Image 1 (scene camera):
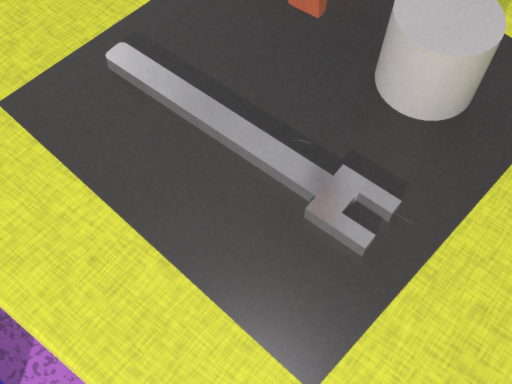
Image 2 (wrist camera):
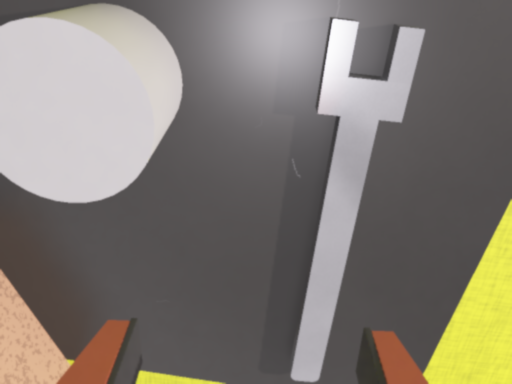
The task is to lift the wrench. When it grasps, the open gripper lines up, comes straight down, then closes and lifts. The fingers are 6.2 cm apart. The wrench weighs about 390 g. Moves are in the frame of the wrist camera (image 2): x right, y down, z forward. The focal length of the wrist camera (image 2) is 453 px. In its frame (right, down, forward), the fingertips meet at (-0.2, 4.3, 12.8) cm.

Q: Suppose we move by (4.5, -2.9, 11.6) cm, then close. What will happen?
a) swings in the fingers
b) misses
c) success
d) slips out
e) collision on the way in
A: c

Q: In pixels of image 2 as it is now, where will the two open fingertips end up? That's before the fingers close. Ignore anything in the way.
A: (278, 215) and (393, 220)
